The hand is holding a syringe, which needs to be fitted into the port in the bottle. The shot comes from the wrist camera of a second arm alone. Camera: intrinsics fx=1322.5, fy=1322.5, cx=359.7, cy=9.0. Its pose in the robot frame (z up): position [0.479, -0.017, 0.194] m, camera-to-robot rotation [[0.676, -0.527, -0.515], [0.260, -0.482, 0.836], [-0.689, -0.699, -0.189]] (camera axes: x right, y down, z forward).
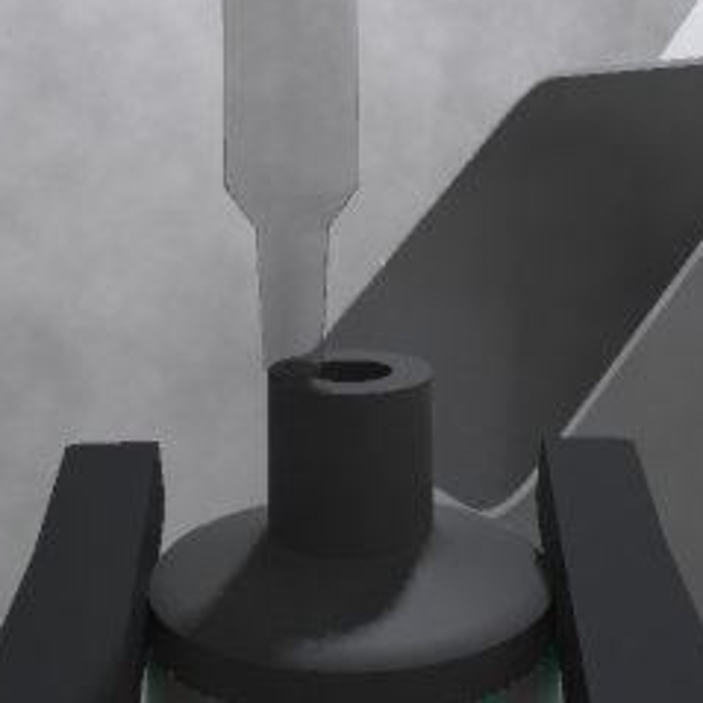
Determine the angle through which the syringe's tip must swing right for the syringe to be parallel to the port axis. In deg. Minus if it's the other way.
0
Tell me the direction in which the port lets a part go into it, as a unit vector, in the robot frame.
[-0.52, -0.49, -0.70]
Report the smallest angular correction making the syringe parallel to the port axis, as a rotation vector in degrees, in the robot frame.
[0, 0, 0]
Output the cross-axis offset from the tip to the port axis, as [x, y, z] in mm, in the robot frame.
[2.9, 0.8, -2.7]
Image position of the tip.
(293, 367)
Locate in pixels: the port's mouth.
(349, 370)
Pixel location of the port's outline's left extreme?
(306, 371)
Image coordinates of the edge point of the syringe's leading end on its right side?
(322, 367)
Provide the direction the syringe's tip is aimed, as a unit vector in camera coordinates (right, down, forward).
[0.01, 1.00, -0.01]
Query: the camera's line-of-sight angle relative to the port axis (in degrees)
75 deg
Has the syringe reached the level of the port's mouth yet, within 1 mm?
Yes
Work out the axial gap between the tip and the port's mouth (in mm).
0 mm
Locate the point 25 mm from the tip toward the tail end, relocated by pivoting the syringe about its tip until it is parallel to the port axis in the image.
(290, 18)
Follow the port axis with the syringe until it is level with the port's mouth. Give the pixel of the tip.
(293, 370)
